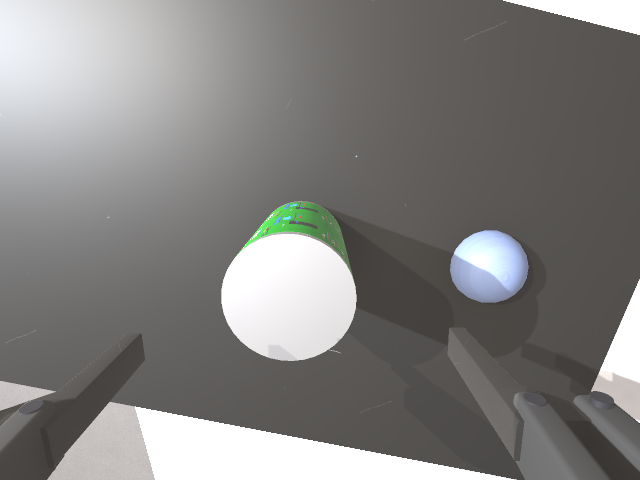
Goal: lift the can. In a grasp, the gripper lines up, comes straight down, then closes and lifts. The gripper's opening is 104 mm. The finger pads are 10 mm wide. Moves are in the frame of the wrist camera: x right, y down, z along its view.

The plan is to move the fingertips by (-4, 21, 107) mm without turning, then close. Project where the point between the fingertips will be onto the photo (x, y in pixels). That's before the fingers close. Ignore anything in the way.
(300, 330)

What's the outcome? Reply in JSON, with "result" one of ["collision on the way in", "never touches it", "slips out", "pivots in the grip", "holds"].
{"result": "slips out"}
